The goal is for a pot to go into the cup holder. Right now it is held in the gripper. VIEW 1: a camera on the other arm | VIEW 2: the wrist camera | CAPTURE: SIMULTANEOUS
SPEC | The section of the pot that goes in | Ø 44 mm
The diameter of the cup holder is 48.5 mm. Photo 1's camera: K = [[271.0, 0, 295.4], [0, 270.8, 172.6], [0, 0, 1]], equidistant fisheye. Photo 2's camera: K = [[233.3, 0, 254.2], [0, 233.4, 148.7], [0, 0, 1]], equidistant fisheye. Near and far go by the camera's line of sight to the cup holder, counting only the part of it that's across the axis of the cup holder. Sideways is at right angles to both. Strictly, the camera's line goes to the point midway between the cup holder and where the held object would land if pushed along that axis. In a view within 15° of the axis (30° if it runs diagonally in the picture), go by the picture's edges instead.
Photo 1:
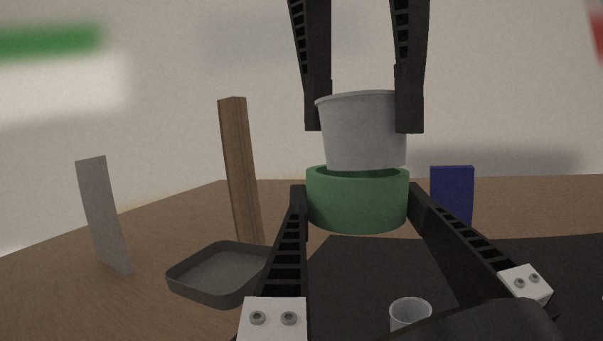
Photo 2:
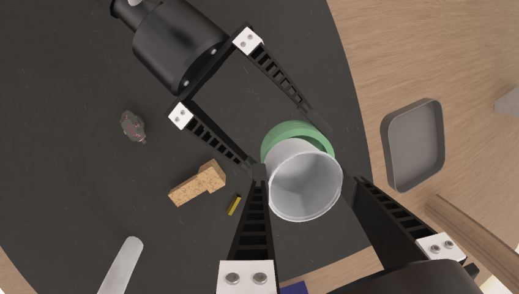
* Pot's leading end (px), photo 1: [366, 165]
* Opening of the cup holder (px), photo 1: [357, 169]
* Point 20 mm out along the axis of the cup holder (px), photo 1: [358, 134]
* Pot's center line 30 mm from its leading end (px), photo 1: [362, 111]
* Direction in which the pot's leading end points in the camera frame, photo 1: [0.09, 0.99, 0.10]
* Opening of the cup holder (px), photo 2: [299, 165]
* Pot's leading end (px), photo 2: [291, 165]
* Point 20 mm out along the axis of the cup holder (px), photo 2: [304, 176]
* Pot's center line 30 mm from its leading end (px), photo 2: [303, 184]
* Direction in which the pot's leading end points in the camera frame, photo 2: [-0.12, -0.34, 0.93]
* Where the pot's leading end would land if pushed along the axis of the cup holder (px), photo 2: [291, 163]
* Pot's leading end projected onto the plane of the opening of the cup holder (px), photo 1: [366, 171]
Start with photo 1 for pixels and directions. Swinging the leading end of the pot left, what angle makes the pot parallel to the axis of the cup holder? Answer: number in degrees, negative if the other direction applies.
5
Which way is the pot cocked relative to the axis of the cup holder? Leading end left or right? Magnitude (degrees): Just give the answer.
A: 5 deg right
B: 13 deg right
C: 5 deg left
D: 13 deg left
A
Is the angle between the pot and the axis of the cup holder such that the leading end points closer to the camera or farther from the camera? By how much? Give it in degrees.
Closer, 3 deg
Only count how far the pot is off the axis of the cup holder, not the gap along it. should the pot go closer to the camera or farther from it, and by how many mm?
farther from the camera, 4.6 mm
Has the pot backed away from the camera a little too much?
No
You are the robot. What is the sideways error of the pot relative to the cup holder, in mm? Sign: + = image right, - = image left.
+4.9 mm
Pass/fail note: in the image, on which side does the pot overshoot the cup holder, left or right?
Right
